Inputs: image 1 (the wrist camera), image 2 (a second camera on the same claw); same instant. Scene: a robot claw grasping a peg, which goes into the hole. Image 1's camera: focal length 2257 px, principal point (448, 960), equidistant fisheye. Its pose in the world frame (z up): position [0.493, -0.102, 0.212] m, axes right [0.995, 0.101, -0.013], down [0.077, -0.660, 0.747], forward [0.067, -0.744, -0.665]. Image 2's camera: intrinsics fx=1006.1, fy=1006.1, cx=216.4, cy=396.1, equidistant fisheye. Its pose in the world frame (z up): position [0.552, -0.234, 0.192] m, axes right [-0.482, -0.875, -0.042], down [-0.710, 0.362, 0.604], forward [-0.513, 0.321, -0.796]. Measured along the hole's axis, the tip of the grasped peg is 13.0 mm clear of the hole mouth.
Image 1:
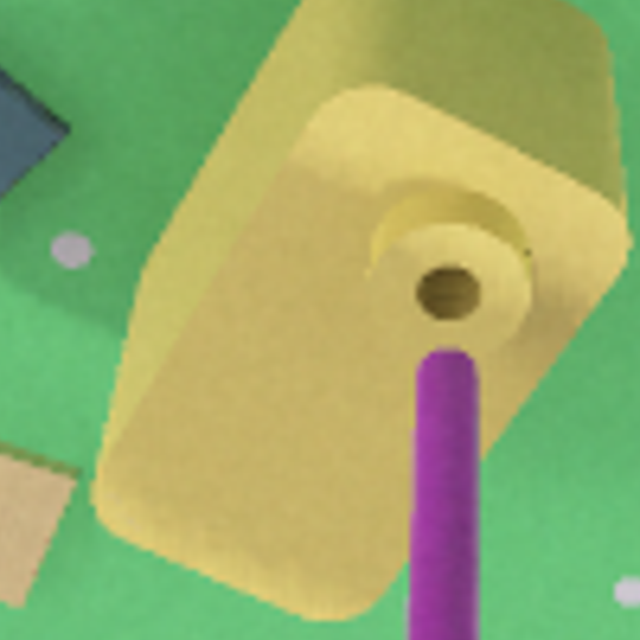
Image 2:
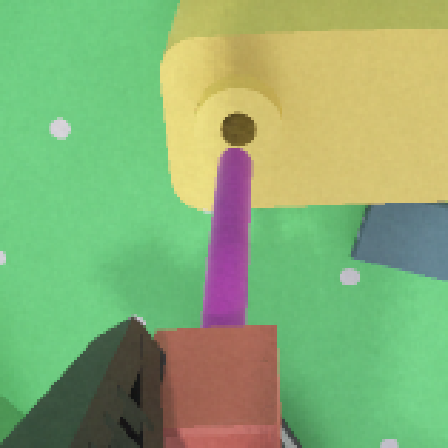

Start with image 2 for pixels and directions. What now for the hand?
It's lined up and straight, so guide it straight in.
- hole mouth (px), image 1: (449, 293)
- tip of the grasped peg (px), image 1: (447, 373)
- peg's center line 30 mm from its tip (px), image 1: (443, 607)
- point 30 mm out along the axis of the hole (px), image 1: (444, 500)
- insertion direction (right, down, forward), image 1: [0.01, -0.75, 0.66]
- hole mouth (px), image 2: (238, 129)
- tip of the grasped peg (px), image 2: (234, 163)
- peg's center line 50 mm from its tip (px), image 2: (221, 361)
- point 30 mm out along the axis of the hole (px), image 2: (232, 215)
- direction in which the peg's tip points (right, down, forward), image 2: [0.04, -0.60, 0.80]
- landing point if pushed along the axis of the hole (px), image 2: (237, 130)
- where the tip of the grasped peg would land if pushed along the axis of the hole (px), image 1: (449, 291)
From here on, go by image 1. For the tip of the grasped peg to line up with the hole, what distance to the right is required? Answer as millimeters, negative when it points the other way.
0.0
